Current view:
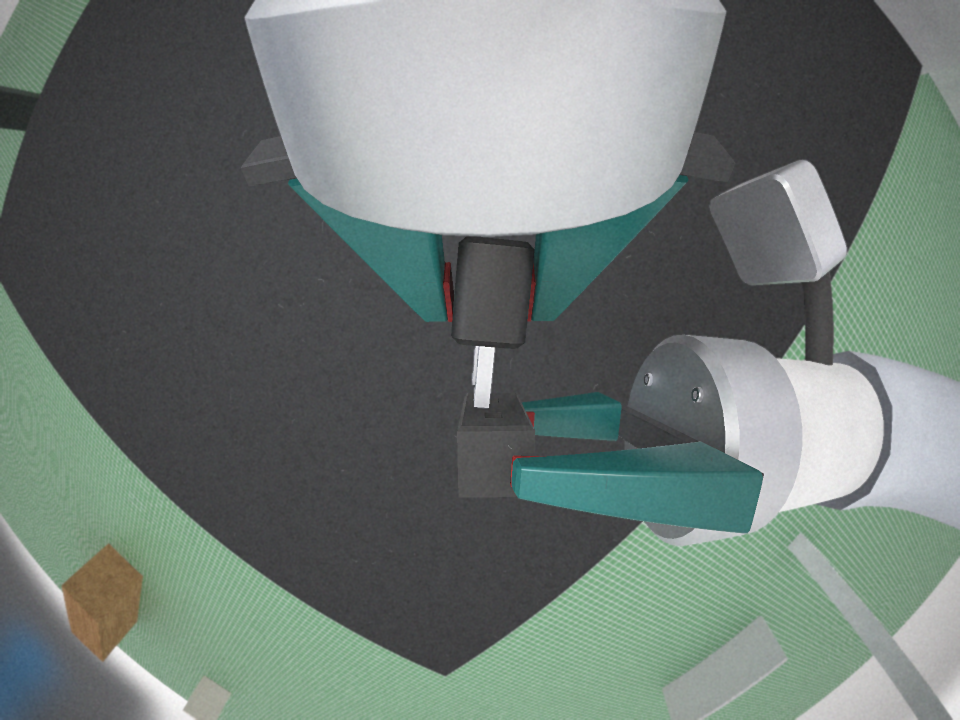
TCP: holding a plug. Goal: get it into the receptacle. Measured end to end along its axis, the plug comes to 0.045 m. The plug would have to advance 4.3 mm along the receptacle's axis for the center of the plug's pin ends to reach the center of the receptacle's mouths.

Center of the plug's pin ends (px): (479, 393)
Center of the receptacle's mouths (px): (492, 407)
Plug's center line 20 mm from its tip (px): (485, 329)
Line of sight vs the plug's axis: 73°
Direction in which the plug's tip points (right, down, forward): [-0.09, 0.97, 0.21]
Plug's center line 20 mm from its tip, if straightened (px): (479, 328)
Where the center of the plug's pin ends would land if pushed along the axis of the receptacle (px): (479, 407)

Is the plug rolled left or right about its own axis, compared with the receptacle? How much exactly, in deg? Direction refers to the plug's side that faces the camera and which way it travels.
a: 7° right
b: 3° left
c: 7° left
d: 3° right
d

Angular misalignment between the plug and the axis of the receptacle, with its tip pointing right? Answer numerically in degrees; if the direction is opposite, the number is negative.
-5

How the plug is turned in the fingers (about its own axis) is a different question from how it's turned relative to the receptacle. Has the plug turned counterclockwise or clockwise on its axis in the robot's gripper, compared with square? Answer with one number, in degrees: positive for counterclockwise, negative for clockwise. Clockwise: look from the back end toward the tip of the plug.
+3

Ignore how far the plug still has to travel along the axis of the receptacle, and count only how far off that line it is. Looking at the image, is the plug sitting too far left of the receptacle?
Yes

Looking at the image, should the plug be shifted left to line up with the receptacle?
No

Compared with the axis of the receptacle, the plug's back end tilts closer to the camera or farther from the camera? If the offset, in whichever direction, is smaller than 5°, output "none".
Closer
